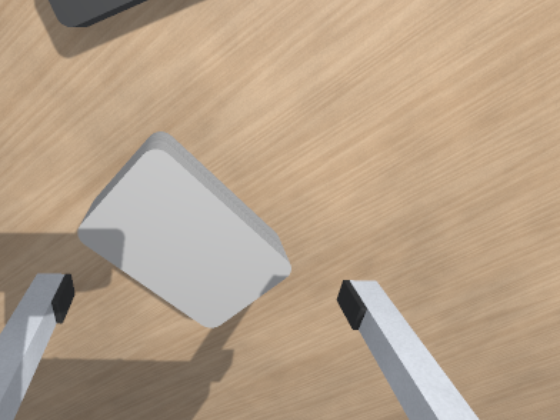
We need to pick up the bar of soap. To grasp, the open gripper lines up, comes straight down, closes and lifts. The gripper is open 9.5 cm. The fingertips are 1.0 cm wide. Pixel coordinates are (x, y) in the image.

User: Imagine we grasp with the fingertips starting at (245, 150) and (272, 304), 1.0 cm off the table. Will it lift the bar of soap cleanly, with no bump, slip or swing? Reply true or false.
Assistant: false
